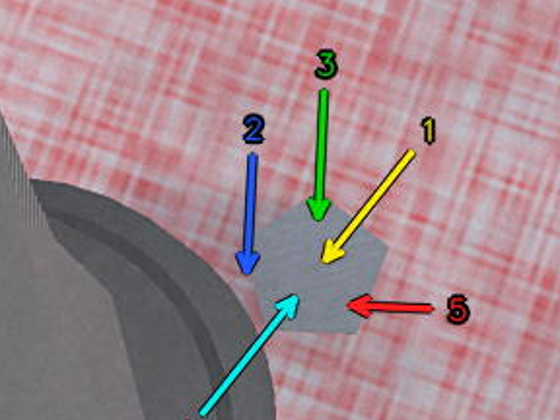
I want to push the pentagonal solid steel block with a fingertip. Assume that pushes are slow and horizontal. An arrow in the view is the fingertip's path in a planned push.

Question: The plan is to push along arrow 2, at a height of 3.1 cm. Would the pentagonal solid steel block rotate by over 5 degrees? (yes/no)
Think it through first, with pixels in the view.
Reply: The push goes from (252, 156) to (246, 270).
In the view, it goes mostly down.
The center of mass is at (315, 271).
The push's line passes left of the center of mass.
Pushing down, left of the center of mass, turns it counterclockwise.
Answer: yes
